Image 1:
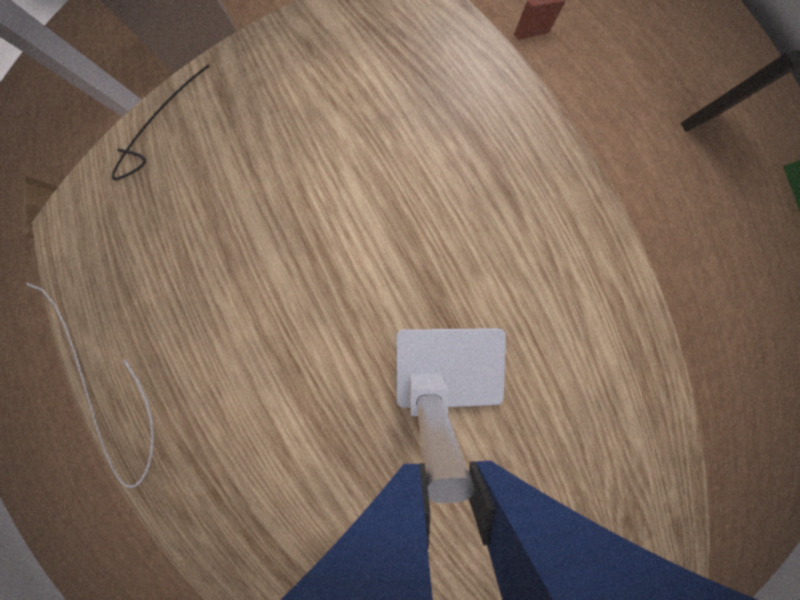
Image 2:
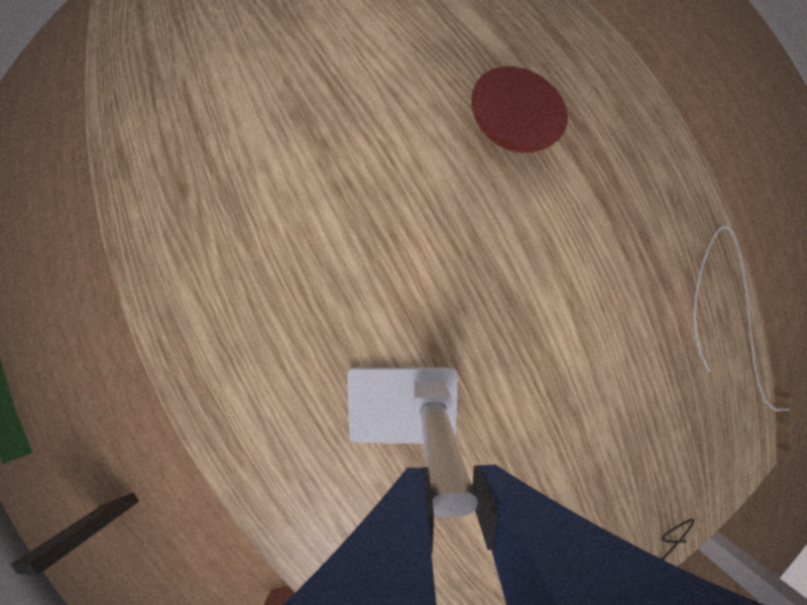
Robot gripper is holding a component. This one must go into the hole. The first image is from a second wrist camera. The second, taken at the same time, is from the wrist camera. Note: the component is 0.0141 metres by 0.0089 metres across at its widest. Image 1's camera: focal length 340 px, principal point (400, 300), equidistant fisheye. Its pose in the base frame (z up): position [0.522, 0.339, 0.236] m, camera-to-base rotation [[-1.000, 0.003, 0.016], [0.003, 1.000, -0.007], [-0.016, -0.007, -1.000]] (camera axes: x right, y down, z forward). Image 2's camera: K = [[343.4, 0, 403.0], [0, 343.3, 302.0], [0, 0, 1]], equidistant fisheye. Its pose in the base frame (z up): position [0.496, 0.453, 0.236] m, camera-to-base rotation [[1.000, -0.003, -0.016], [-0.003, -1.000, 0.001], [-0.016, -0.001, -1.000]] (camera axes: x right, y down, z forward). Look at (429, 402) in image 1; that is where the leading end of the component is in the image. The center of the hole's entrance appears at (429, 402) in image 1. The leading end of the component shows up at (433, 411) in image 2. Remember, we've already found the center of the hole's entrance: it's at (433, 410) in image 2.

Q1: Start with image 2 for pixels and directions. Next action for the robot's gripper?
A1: It's lined up and straight, so slide it straight in.
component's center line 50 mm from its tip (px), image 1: (437, 437)
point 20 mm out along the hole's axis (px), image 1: (432, 414)
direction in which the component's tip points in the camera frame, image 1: [0.02, 0.01, 1.00]
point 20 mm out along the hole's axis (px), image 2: (436, 423)
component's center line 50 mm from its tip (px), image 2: (441, 448)
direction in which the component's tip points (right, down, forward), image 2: [0.02, 0.00, 1.00]
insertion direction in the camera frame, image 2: [0.02, 0.00, 1.00]
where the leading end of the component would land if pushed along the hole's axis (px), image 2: (433, 410)
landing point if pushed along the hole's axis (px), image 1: (429, 402)
